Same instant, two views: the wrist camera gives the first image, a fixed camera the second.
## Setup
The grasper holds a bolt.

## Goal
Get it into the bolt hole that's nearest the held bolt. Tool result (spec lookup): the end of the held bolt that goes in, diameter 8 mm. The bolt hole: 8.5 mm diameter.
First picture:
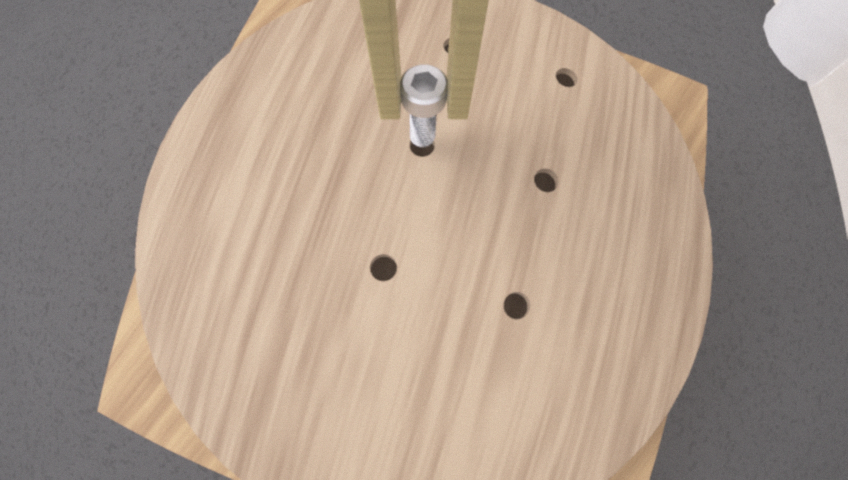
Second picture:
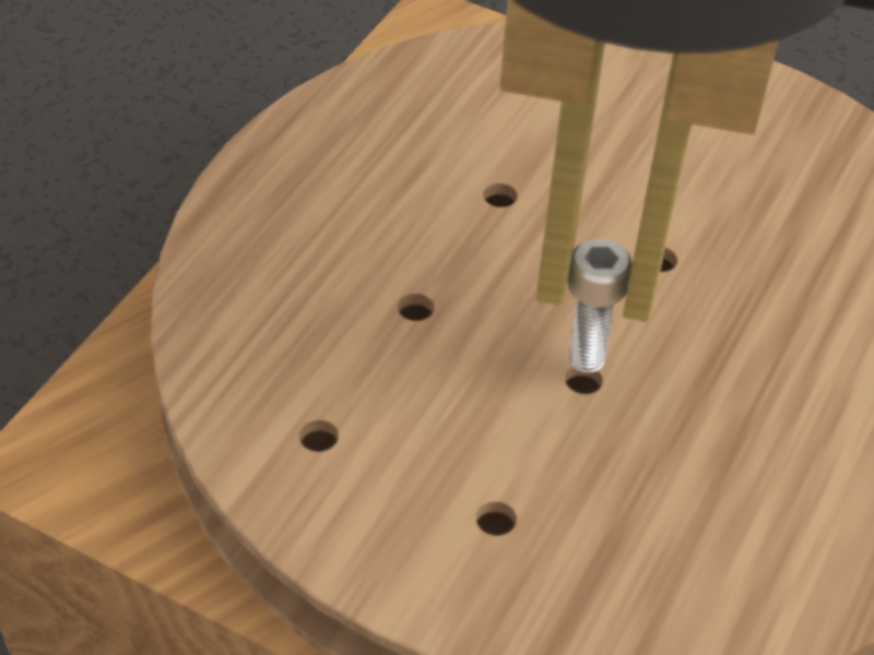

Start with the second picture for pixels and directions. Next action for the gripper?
It's lined up and straight, so guide it straight in.
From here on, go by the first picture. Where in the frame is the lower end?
(422, 136)
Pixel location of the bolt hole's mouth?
(422, 145)
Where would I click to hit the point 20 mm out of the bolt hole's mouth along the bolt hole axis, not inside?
(422, 116)
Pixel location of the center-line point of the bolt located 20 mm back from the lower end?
(423, 104)
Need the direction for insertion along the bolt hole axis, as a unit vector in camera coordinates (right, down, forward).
[-0.01, 0.23, 0.97]
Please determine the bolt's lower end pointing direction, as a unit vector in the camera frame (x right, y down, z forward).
[-0.02, 0.23, 0.97]
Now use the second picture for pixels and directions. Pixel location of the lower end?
(586, 359)
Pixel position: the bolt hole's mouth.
(583, 379)
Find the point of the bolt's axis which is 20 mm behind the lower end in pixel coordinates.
(595, 297)
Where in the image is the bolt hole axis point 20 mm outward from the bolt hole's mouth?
(593, 319)
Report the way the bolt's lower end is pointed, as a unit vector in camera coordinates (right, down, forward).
[-0.03, 0.66, 0.75]
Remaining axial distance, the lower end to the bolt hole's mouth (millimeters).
6.8 mm
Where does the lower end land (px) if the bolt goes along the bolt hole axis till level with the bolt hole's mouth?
(583, 379)
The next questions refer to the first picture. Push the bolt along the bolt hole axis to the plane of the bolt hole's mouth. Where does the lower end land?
(422, 145)
